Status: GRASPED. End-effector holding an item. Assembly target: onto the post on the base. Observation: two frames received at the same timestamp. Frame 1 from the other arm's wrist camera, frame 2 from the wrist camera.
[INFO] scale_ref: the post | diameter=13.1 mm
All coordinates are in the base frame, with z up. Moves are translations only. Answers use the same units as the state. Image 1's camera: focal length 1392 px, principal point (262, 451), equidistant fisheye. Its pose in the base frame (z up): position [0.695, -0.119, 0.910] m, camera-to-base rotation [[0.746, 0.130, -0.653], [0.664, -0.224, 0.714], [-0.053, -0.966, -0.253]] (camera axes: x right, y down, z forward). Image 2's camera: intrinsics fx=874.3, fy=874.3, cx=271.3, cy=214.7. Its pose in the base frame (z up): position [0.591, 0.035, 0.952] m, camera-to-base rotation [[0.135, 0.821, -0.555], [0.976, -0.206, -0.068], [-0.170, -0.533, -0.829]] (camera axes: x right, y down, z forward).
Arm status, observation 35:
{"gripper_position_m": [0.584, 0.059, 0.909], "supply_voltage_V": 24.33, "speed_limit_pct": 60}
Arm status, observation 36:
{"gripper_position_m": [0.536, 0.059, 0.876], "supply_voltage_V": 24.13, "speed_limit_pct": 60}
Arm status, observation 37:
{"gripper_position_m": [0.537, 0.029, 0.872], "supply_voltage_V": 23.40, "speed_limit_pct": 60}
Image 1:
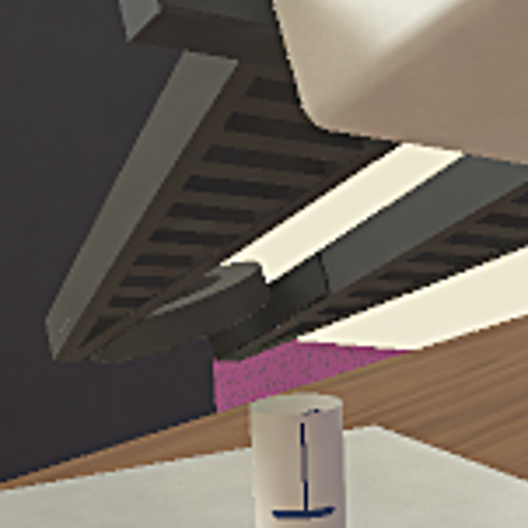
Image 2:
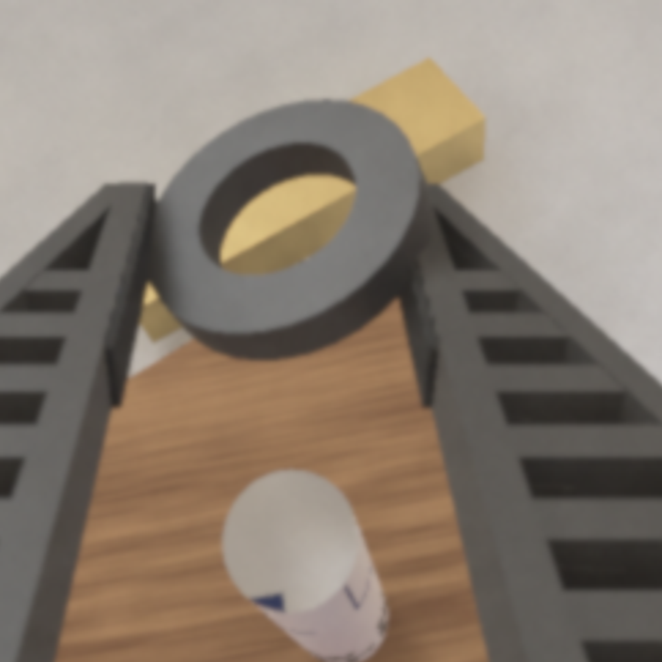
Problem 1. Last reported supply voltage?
23.40 V
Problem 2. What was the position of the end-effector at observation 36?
[0.536, 0.059, 0.876]
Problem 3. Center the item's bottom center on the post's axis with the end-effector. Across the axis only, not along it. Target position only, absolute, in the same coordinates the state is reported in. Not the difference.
[0.565, 0.023, 0.872]
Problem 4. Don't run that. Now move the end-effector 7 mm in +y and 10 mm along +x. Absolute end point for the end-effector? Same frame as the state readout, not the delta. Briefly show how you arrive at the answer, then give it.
Now at [0.537, 0.029, 0.872]
Move by [0.010, 0.007, 0.000]
x: 0.537 + 0.010 = 0.547
y: 0.029 + 0.007 = 0.036
z: 0.872 + 0.000 = 0.872
So: [0.547, 0.036, 0.872]
